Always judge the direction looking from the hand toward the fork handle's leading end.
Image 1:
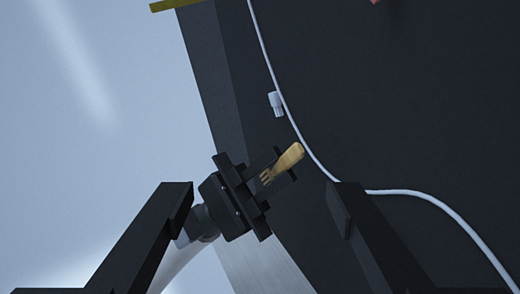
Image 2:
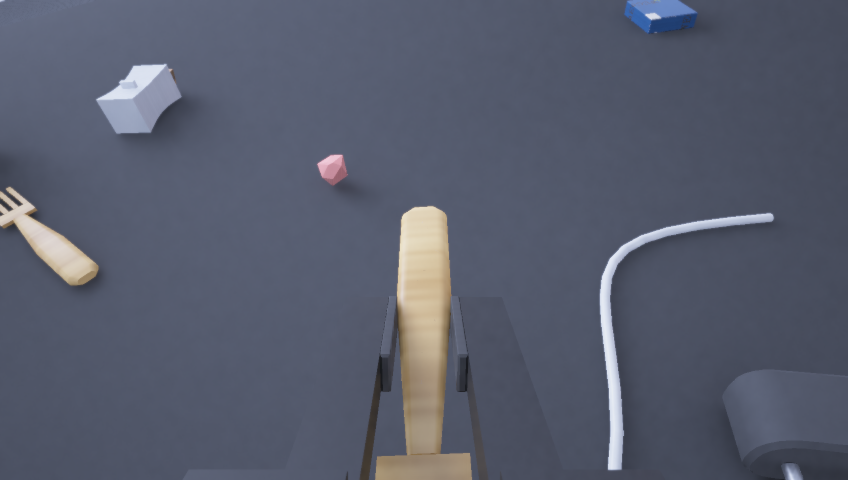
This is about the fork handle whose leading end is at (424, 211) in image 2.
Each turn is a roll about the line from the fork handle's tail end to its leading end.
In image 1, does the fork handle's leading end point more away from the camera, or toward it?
Toward

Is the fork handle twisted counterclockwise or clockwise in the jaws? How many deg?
4 degrees counterclockwise
